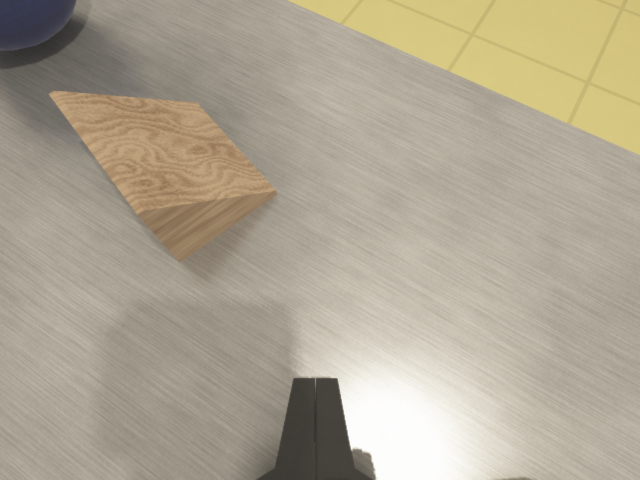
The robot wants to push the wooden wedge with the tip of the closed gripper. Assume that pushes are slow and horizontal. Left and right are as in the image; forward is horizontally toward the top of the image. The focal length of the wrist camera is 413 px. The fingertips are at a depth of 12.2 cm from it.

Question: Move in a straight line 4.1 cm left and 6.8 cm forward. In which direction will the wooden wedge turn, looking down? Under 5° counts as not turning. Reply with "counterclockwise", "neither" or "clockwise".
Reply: counterclockwise
